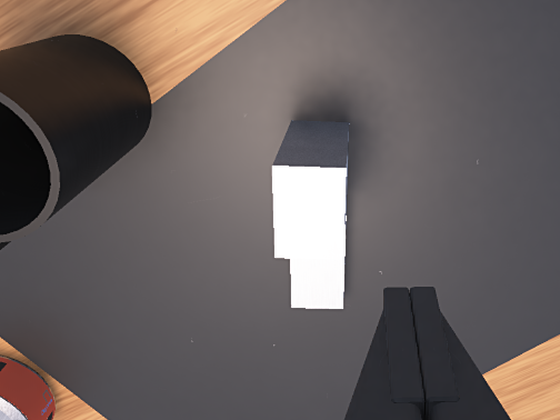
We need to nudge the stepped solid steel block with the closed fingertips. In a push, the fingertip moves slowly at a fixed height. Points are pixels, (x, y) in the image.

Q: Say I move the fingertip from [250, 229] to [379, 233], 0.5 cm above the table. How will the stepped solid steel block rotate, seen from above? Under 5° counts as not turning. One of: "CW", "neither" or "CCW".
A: CCW
